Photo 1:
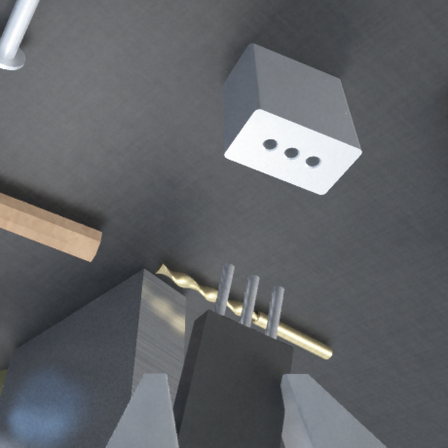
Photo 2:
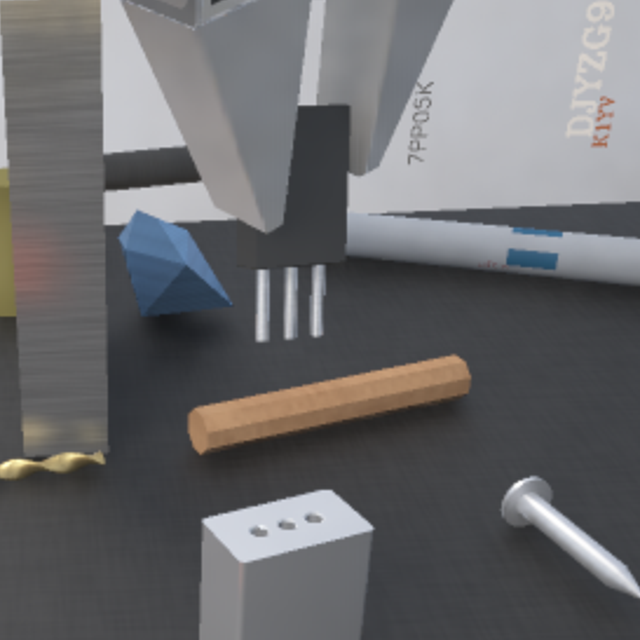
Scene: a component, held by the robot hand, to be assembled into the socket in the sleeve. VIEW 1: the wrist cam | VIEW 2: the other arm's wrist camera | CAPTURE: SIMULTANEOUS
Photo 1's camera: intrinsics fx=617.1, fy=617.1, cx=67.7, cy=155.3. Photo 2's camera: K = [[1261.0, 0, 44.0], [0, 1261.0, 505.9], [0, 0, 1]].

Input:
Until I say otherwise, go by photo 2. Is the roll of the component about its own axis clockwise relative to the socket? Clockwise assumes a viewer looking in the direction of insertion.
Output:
No

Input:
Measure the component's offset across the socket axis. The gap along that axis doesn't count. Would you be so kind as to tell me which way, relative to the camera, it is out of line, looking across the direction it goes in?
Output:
Away from the camera

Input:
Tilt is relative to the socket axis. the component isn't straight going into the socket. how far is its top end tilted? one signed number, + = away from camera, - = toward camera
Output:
+15.3°

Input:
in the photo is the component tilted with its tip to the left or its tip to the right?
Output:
right

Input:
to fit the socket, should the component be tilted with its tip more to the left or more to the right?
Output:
left

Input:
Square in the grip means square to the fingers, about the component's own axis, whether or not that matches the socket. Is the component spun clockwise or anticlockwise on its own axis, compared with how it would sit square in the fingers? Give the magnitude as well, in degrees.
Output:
Clockwise, 14.8°

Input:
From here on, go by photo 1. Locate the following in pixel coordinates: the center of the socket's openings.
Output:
(291, 153)

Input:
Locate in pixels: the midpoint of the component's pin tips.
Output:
(253, 277)

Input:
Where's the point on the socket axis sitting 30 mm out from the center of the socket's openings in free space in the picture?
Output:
(308, 260)

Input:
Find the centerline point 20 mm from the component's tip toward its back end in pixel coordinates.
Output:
(234, 378)

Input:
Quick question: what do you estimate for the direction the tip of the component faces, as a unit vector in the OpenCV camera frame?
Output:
[0.34, -0.74, 0.58]

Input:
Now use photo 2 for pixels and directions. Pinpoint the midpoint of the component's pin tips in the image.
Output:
(289, 337)

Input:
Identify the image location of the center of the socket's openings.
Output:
(287, 524)

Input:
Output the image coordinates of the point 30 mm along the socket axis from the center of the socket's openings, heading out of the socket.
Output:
(298, 357)

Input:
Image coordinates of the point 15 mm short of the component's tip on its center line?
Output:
(291, 242)

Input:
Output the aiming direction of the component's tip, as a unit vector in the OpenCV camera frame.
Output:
[0.03, 0.96, 0.27]

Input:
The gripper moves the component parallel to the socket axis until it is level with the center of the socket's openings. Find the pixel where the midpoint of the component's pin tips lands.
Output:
(279, 488)

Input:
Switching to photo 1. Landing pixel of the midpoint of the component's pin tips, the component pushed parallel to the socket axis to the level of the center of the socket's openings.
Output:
(246, 179)
